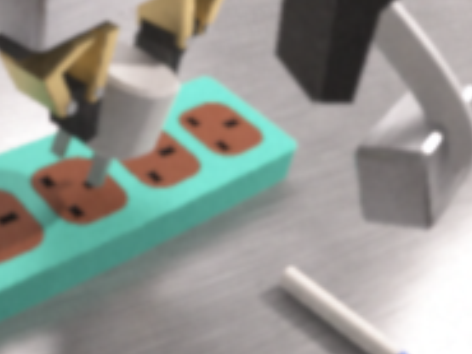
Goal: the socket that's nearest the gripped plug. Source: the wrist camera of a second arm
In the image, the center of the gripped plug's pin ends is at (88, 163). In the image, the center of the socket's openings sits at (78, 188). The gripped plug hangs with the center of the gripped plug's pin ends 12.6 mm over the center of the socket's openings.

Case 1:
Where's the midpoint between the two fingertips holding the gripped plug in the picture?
(114, 104)
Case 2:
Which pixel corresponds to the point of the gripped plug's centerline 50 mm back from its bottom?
(128, 64)
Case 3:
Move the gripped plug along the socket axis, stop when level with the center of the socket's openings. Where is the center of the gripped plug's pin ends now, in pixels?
(85, 185)
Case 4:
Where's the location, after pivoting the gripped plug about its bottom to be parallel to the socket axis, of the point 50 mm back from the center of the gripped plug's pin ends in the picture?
(100, 68)
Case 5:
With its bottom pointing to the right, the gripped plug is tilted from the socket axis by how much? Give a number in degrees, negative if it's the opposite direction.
-13
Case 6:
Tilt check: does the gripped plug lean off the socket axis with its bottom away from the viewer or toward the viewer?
toward
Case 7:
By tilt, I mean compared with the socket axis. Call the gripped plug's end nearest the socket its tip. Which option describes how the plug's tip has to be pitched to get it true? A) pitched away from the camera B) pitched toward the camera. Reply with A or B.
A
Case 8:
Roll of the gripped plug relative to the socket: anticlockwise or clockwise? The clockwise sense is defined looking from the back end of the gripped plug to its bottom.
anticlockwise
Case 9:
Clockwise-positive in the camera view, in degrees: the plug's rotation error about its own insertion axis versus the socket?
-12°
